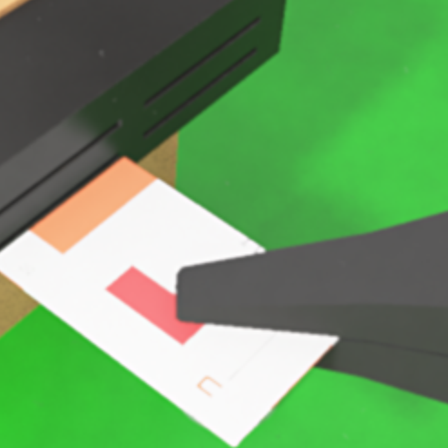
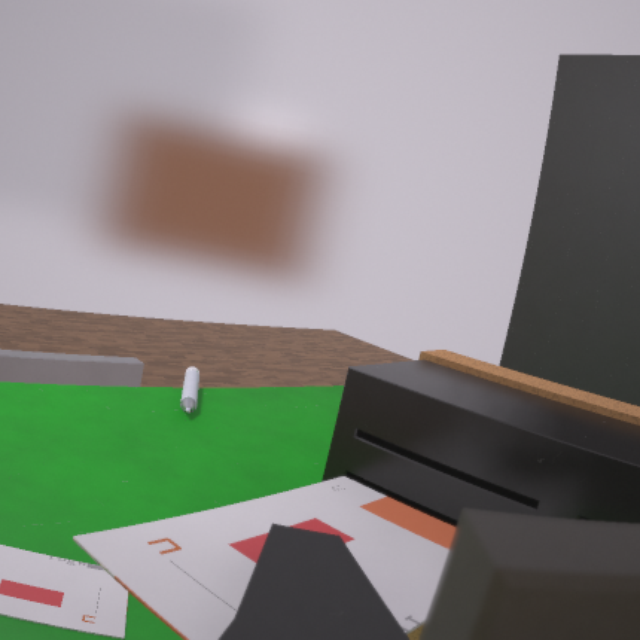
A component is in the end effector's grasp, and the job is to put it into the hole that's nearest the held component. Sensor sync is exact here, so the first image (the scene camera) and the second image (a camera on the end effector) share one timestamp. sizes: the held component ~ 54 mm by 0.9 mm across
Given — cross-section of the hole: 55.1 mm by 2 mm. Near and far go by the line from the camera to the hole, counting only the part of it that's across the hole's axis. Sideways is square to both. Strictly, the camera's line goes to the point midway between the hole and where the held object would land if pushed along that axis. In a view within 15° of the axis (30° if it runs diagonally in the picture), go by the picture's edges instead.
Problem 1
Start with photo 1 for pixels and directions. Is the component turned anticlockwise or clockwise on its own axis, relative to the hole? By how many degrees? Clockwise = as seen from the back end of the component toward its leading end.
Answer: 0°
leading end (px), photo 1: (59, 208)
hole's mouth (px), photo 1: (54, 205)
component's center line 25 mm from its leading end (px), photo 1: (124, 253)
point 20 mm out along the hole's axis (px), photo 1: (105, 241)
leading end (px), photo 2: (425, 515)
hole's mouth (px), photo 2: (427, 512)
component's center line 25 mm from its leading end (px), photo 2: (370, 539)
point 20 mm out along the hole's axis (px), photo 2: (386, 532)
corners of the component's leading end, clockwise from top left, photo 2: (348, 477), (512, 550), (511, 554), (347, 480)
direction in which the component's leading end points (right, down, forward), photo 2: [0.64, 0.14, 0.75]
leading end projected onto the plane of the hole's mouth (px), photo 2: (428, 513)
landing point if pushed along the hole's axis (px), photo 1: (54, 204)
